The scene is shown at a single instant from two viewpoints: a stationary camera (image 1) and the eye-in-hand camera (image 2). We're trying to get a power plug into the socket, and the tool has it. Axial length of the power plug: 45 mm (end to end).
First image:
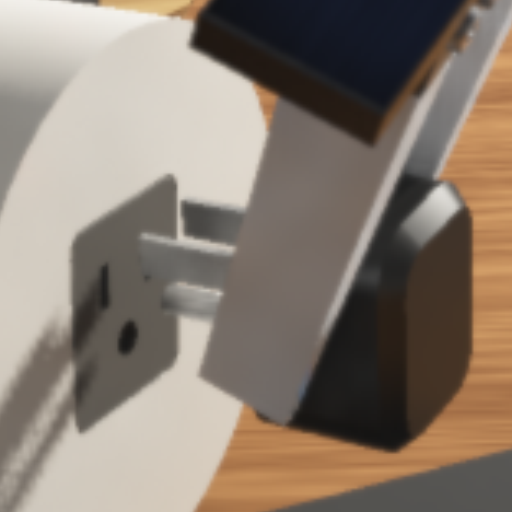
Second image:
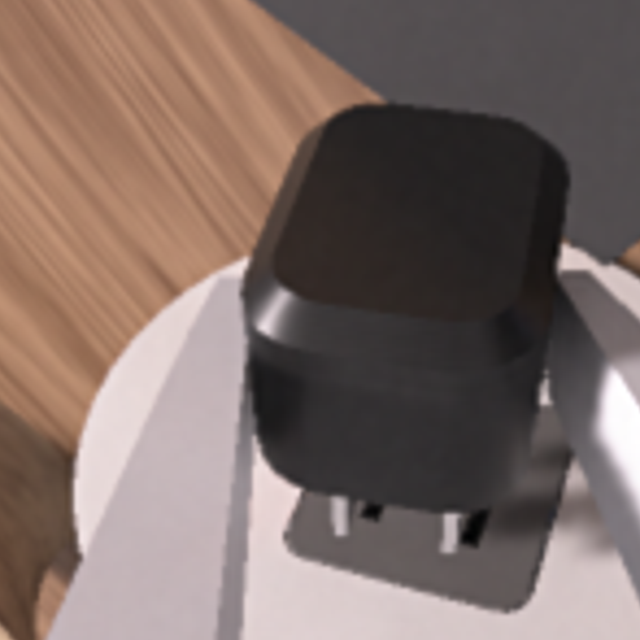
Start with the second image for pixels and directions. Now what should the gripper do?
Turn the power plug 6.6° clockwise, as seen from its back end. Shift the power plug 3.7 mm to the right and 6.1 mm away from the viewer. Then guide it straight in.
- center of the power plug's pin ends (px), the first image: (164, 264)
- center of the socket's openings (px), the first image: (127, 303)
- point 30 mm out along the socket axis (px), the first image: (301, 342)
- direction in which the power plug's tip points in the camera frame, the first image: [-0.84, -0.23, 0.50]
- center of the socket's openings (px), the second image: (438, 479)
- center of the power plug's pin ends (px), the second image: (408, 490)
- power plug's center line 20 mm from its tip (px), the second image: (410, 380)
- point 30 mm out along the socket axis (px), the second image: (449, 314)
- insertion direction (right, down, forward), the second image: [0.00, 0.78, 0.63]
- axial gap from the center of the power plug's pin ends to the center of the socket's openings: 5.5 mm
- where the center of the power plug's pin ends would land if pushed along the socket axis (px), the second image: (406, 517)
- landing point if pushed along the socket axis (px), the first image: (132, 257)
